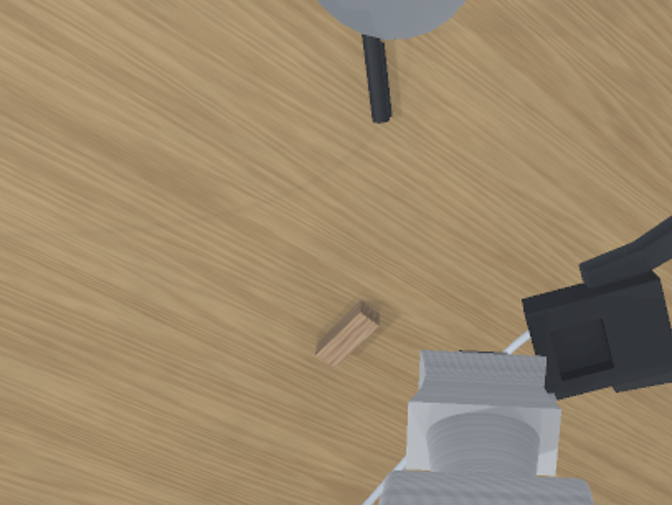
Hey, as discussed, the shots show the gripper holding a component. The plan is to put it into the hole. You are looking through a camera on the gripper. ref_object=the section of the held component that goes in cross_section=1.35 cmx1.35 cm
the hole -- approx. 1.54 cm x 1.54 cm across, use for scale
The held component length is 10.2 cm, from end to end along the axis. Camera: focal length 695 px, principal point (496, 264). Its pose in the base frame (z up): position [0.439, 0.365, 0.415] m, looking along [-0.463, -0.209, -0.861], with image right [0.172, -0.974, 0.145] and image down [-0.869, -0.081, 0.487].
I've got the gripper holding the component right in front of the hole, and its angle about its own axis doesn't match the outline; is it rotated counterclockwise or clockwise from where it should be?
It's rotated 19° clockwise from where it should be.

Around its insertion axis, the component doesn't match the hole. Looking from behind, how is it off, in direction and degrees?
Clockwise by 19°

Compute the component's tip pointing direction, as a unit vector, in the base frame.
[-0.26, -0.16, -0.95]

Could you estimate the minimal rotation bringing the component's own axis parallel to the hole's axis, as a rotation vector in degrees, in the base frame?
[-1, 0, 0]

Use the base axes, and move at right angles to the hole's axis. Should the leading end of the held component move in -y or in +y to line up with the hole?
-y

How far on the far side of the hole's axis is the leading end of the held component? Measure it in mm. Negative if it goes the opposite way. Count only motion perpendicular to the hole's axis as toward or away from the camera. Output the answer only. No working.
1

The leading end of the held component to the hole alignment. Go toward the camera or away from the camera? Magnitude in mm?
1 mm toward
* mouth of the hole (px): (582, 350)
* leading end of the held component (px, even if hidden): (481, 373)
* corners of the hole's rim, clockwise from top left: (548, 332), (602, 318), (614, 367), (562, 381)
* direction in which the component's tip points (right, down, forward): [-0.03, -0.22, 0.97]
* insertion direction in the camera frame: [-0.01, -0.23, 0.97]
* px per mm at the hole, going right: 3.5
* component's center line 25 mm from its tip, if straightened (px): (481, 411)
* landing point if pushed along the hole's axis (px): (481, 369)
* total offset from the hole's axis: 29 mm
